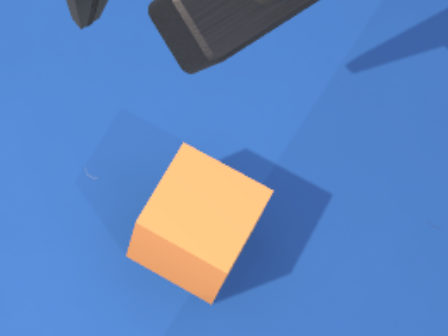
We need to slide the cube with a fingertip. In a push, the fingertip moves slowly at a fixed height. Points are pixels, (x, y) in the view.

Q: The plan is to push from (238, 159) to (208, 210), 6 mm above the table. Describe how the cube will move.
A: It slides along with almost no turn.
